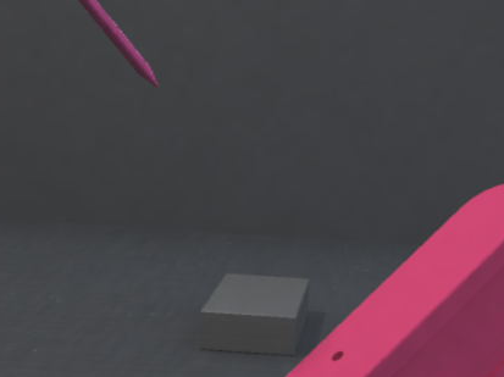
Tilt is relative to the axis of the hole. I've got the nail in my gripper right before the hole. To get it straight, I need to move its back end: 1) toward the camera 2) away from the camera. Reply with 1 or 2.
1
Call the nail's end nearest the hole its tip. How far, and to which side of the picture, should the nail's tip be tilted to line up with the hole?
5° to the left
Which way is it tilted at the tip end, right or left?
right
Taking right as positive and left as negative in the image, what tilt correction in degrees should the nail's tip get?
-5°
